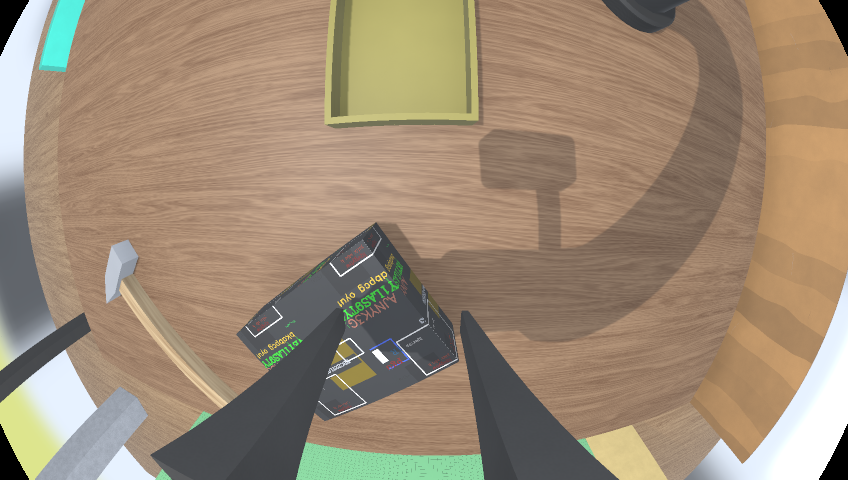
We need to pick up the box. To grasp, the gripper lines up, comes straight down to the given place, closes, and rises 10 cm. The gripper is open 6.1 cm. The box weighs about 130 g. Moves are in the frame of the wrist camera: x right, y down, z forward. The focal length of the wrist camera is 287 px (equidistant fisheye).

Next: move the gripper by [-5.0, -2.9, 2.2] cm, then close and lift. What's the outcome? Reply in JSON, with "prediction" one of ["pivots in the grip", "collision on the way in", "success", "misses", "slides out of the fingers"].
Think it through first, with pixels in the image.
Open fingertips: [278, 258] and [370, 261]
Their height above the table: 3.0 cm
Way in: a finger hits the box at [365, 261].
Answer: {"prediction": "collision on the way in"}
